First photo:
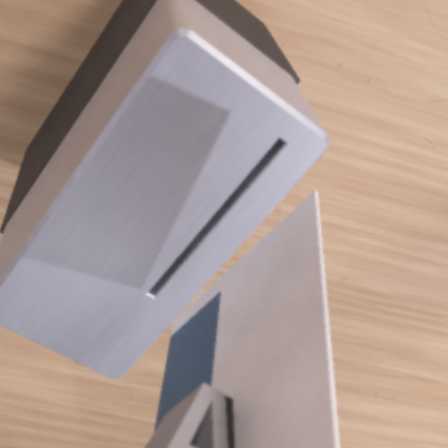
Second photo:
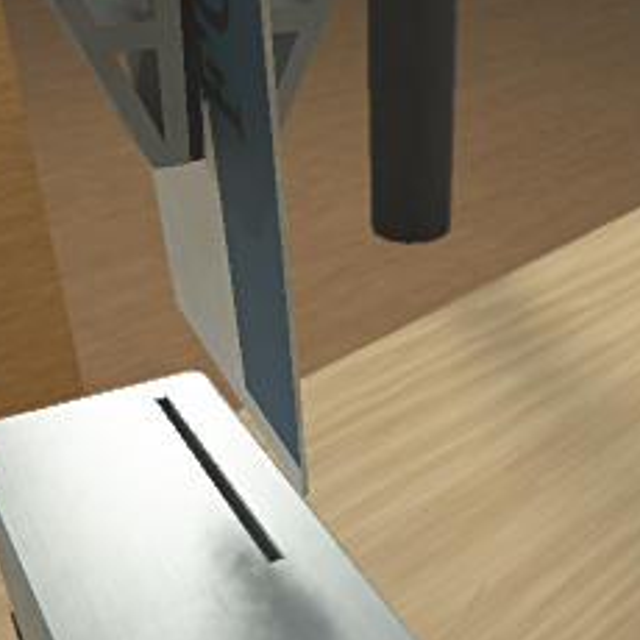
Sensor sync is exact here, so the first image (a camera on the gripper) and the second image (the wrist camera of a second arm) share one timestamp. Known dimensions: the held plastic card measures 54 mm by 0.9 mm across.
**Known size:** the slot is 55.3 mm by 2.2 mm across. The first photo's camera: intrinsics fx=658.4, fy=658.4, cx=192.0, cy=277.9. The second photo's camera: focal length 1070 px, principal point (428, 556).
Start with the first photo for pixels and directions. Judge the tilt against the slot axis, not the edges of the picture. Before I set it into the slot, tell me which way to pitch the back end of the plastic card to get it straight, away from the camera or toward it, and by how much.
Toward the camera by 3°

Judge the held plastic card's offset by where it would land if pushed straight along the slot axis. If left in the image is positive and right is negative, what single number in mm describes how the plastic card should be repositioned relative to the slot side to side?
+4.4 mm

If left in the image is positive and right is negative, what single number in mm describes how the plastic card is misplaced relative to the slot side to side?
-4.4 mm

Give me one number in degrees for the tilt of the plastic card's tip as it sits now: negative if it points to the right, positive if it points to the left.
-11°

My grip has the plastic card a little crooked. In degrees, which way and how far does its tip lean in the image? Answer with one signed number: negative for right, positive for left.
-11°

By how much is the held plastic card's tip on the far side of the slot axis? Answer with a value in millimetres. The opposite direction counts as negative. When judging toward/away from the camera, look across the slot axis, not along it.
4.3

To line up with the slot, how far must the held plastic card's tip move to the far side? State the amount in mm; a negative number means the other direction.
-4.3

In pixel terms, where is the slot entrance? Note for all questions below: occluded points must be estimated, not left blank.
(212, 223)

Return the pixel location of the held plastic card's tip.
(238, 262)

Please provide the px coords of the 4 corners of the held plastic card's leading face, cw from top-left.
(176, 317), (310, 193), (313, 195), (179, 319)

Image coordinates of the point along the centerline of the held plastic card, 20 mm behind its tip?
(234, 318)

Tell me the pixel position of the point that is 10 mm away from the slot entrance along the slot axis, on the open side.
(216, 244)

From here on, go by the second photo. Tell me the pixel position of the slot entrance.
(213, 470)

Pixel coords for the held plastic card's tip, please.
(237, 392)

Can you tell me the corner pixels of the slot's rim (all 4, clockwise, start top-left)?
(155, 399), (166, 396), (282, 556), (269, 560)

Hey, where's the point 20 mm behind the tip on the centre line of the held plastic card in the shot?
(223, 294)

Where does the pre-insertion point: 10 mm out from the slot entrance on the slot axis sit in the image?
(206, 421)

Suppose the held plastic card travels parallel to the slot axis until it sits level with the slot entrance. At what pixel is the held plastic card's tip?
(244, 459)

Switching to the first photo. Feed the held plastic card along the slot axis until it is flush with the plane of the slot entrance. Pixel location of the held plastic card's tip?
(232, 233)
